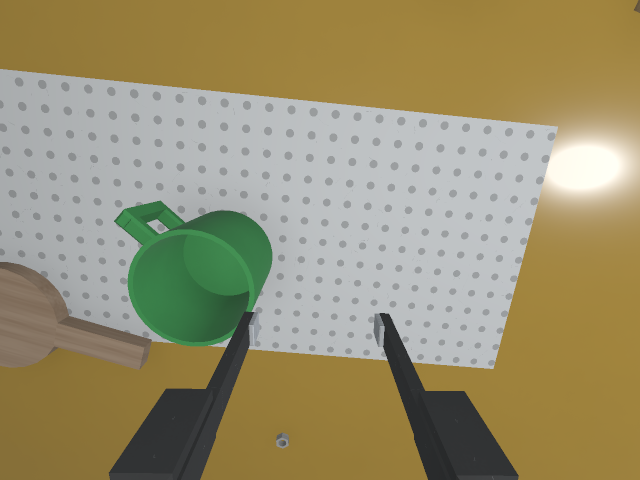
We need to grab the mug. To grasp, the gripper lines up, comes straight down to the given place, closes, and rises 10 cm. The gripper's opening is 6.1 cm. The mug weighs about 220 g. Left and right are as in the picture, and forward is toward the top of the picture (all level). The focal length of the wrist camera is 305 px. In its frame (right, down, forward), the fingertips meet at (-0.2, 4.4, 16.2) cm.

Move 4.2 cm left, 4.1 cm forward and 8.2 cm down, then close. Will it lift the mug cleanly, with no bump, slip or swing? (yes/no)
no

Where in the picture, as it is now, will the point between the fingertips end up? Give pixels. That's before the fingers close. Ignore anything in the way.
(262, 218)
